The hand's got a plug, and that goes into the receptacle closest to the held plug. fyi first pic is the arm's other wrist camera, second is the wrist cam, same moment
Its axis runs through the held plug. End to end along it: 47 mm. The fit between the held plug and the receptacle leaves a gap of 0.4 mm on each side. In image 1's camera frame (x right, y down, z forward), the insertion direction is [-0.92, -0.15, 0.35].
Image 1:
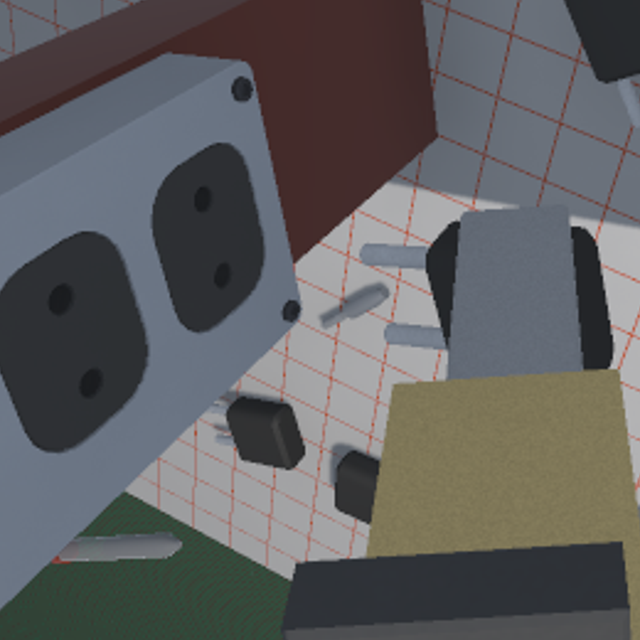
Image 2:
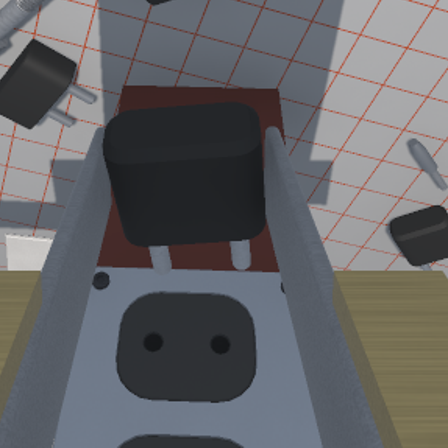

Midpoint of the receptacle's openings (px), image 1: (213, 238)
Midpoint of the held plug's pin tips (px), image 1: (376, 294)
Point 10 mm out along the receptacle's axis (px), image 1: (252, 245)
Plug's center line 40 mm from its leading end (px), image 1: (562, 310)
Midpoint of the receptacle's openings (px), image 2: (186, 342)
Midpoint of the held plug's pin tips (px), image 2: (202, 265)
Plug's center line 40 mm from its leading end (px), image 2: (183, 148)
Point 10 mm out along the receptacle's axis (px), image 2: (186, 323)
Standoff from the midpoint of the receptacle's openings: 42 mm
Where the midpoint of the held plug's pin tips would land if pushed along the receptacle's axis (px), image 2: (199, 355)
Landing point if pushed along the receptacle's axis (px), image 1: (207, 261)
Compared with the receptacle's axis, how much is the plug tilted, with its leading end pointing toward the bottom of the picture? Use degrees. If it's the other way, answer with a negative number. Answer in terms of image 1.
5
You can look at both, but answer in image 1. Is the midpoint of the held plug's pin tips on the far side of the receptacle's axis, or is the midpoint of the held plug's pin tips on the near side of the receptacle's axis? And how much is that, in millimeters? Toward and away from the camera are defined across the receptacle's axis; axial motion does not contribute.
0 mm
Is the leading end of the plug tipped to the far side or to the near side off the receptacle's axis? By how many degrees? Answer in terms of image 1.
Far side, 4°
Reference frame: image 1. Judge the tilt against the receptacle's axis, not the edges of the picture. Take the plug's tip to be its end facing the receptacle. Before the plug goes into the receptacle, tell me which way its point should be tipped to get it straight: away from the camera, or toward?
Toward
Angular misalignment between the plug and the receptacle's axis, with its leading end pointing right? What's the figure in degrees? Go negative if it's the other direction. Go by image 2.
6
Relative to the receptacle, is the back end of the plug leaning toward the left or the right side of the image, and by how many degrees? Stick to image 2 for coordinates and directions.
Toward the left side, 6 degrees
